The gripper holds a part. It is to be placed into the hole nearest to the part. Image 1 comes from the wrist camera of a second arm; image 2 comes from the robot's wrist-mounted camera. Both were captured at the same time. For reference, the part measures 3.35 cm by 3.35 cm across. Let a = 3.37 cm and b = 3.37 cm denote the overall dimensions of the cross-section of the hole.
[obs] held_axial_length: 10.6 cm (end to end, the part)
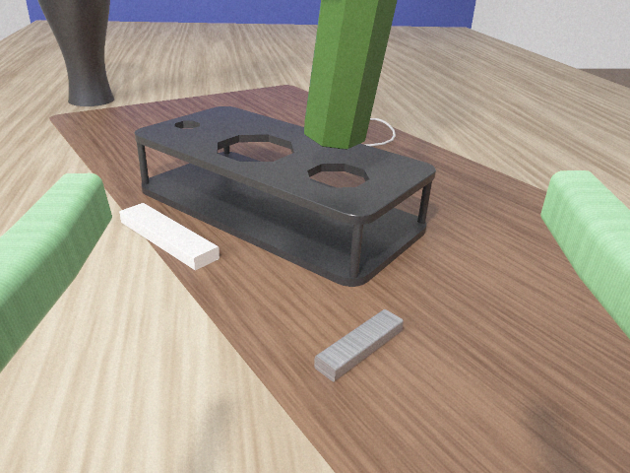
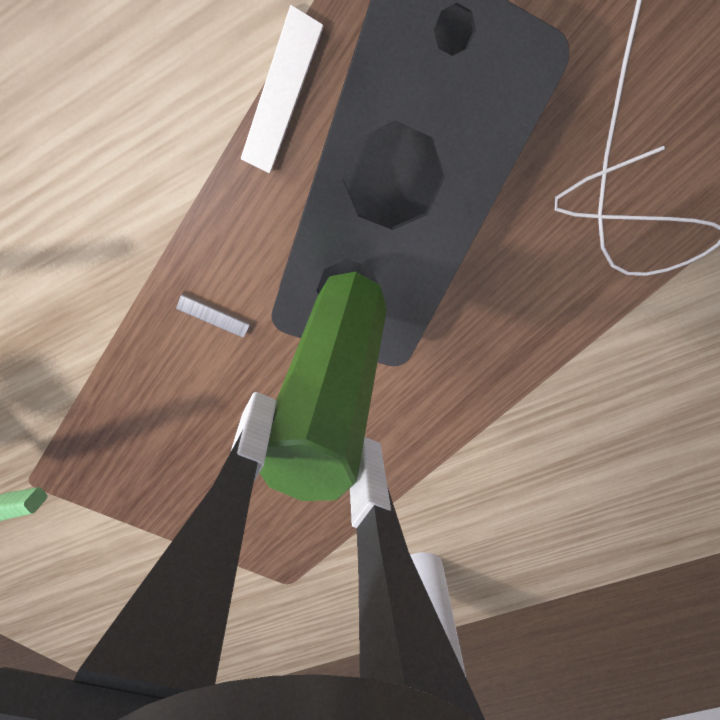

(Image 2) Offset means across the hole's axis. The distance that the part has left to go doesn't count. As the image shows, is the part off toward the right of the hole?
Yes
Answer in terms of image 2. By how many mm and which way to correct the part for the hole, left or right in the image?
2.0 mm left
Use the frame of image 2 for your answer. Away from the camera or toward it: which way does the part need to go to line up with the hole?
away
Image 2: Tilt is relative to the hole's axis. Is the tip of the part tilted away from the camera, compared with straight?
No
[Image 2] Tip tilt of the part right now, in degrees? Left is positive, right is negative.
-11°
